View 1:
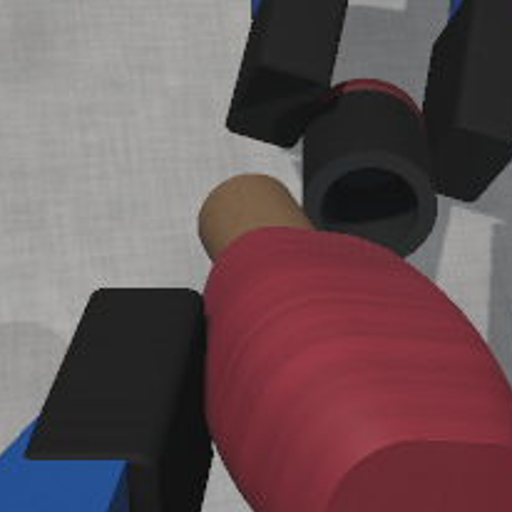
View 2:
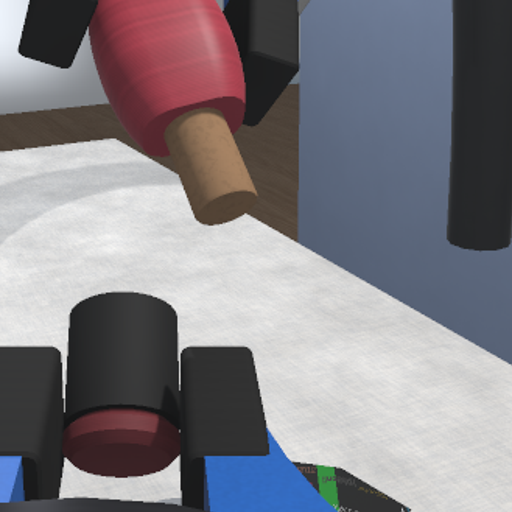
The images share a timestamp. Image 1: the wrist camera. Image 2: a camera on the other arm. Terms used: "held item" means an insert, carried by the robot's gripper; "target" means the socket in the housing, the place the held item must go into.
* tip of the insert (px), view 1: (245, 215)
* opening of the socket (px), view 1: (370, 210)
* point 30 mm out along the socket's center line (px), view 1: (381, 344)
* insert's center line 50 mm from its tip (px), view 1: (409, 487)
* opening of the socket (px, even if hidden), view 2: (123, 318)
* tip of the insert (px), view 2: (227, 208)
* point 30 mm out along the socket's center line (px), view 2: (125, 175)
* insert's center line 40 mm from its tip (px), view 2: (157, 37)
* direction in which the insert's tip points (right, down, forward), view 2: [0.30, 0.83, -0.47]
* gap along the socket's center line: 18.8 mm
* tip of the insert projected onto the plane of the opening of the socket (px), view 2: (233, 303)
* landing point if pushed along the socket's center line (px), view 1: (250, 141)

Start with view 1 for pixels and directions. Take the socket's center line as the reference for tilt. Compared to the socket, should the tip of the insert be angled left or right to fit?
Right.

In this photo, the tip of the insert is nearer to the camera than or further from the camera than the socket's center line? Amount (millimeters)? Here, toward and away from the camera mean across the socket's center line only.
nearer, 10.6 mm

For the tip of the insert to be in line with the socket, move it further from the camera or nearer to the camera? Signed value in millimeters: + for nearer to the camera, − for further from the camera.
-10.6

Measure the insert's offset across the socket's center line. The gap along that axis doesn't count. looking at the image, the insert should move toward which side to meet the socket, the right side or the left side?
the right side

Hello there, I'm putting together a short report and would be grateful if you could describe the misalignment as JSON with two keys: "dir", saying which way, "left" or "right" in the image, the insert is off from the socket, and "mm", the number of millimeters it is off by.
{"dir": "left", "mm": 15.3}

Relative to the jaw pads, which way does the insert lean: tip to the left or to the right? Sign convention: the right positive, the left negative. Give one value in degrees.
-23

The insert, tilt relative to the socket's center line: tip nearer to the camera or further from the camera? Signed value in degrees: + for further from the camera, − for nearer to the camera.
1

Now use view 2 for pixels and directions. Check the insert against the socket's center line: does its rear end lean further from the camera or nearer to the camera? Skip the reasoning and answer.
nearer

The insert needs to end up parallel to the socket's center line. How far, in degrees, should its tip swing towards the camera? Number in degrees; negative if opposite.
7
